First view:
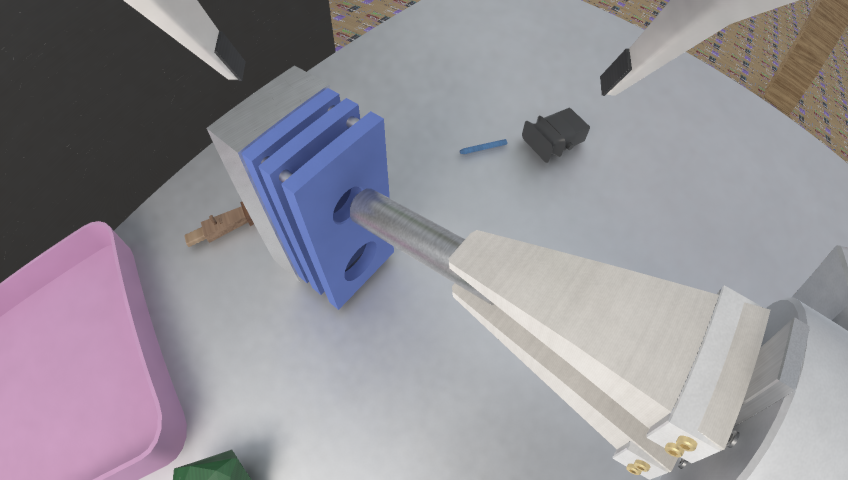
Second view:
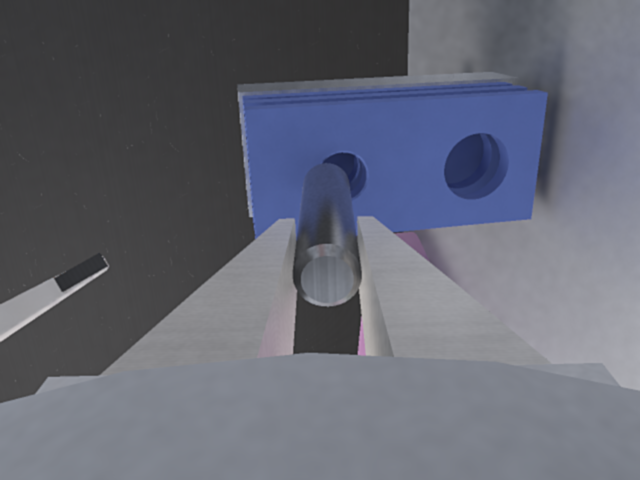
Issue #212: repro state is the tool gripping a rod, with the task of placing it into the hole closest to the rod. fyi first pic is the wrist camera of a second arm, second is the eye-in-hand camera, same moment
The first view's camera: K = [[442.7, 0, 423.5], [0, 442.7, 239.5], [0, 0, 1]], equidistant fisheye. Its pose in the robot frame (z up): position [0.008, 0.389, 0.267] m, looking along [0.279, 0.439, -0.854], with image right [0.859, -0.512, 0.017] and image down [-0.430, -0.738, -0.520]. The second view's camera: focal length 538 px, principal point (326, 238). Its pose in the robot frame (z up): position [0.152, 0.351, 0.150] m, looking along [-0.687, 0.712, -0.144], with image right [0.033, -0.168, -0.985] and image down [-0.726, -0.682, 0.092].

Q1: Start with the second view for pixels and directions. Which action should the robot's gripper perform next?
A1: Tilt the rod's rear end 10° right, pivoting on its tip. Shift the rod 7.0 mm right. Then push it straight in.
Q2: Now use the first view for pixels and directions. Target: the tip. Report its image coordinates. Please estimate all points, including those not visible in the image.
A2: (360, 203)
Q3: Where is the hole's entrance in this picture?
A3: (348, 205)
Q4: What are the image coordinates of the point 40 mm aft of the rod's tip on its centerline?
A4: (438, 248)
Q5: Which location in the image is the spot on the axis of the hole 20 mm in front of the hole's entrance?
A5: (383, 230)
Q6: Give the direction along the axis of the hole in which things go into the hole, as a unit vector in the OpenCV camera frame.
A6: [-0.78, -0.54, 0.31]
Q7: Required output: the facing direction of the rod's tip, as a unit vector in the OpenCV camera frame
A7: [-0.78, -0.44, 0.45]
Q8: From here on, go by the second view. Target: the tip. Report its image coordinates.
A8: (326, 183)
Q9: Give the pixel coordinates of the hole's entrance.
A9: (342, 177)
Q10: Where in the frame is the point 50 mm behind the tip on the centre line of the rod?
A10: (326, 243)
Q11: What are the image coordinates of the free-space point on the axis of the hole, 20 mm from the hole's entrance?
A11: (354, 195)
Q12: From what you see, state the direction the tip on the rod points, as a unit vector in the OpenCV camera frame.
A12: [0.00, -0.39, 0.92]
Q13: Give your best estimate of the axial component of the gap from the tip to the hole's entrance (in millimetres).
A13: 7.3 mm
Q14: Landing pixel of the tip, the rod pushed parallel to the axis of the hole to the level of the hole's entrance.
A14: (322, 177)
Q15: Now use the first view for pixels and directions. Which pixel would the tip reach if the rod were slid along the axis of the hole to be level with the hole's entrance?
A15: (347, 194)
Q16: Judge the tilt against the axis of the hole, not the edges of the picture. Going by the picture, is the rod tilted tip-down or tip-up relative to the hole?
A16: tip-down
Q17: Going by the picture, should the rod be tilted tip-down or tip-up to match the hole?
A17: tip-up
